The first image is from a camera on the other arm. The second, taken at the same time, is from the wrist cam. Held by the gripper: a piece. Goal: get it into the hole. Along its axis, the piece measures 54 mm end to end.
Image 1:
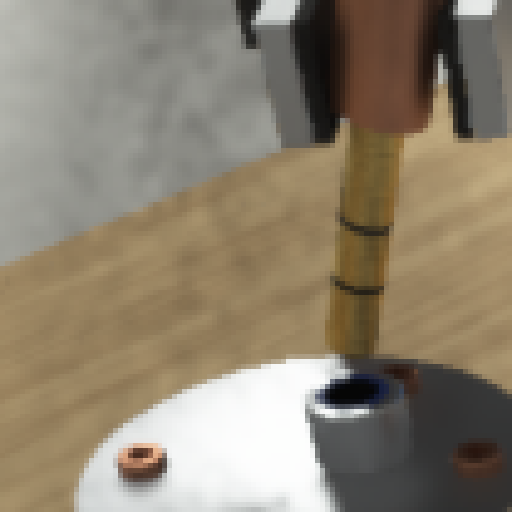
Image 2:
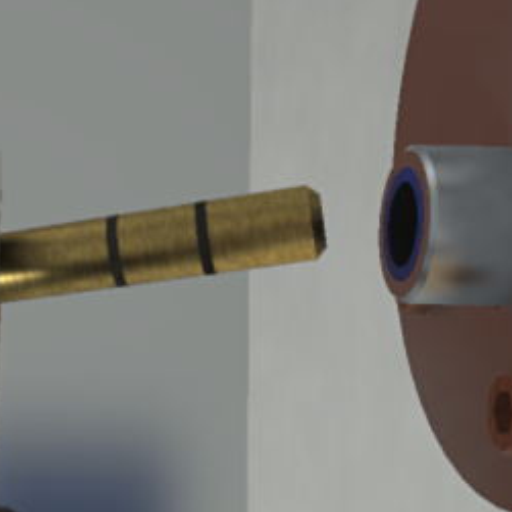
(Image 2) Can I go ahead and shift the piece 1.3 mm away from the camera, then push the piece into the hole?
Not yet. That move goes the wrong way. Swing the piece's back end 10° up in the image and 14° towards the camera, pivoting on its tip. Move the piece 1.3 mm towards the camera. Then slide it straight in.
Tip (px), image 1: (349, 350)
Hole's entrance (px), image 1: (352, 392)
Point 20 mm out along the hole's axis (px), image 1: (319, 234)
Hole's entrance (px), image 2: (402, 224)
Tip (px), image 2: (323, 220)
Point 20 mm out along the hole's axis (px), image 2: (152, 218)
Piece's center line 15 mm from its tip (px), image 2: (142, 247)
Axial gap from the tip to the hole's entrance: 5.9 mm
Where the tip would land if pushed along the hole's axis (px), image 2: (397, 222)
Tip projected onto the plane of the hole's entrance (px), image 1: (358, 395)
